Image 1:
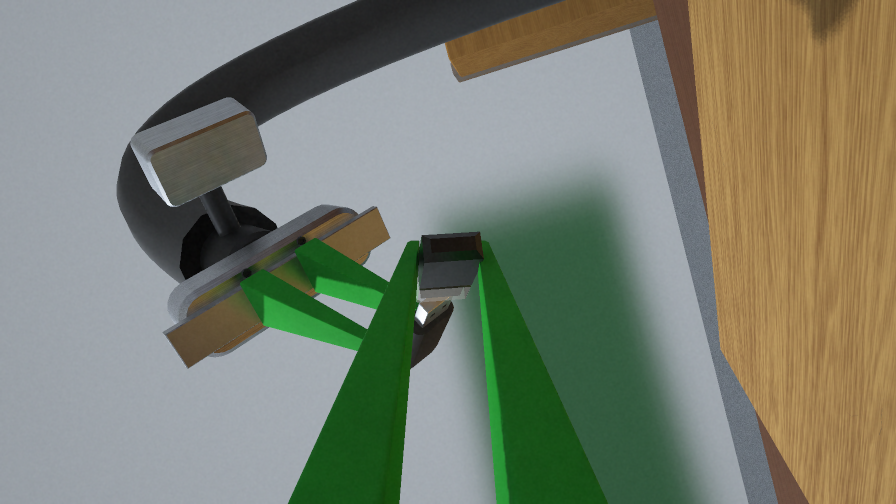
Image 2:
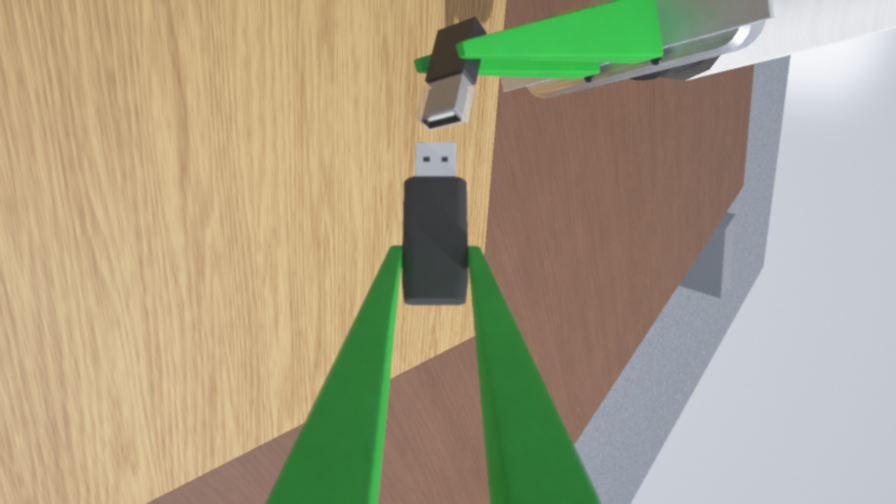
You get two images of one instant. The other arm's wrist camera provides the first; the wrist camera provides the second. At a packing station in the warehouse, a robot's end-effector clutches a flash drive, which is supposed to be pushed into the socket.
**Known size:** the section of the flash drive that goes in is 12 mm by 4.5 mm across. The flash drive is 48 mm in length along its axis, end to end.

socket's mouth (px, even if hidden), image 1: (439, 289)
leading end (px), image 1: (437, 298)
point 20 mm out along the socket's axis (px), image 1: (434, 306)
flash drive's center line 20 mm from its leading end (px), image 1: (427, 323)
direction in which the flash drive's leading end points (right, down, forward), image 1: [0.19, -0.51, -0.84]
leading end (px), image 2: (435, 145)
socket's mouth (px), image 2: (441, 120)
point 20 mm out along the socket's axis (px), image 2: (428, 176)
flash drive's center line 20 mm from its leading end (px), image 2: (435, 207)
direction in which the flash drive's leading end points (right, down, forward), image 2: [0.00, -0.95, 0.32]
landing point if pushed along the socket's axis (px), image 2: (441, 120)
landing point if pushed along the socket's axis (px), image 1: (439, 289)

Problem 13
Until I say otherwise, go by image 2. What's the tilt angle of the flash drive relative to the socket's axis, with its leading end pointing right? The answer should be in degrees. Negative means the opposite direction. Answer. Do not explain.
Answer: -11.4

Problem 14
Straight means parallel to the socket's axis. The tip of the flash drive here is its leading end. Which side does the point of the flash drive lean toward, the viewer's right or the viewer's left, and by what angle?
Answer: The viewer's left, 11.4°

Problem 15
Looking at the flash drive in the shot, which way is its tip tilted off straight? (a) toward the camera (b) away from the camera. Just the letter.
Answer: a

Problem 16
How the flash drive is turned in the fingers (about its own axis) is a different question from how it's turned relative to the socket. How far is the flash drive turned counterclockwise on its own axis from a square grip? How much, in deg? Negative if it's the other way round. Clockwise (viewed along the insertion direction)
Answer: 0.0

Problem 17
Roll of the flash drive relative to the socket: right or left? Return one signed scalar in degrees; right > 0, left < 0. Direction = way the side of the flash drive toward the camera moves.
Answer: 35.0

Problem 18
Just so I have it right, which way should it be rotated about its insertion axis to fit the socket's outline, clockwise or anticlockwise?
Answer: Anticlockwise

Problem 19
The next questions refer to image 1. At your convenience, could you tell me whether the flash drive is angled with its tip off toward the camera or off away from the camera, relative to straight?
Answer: Away
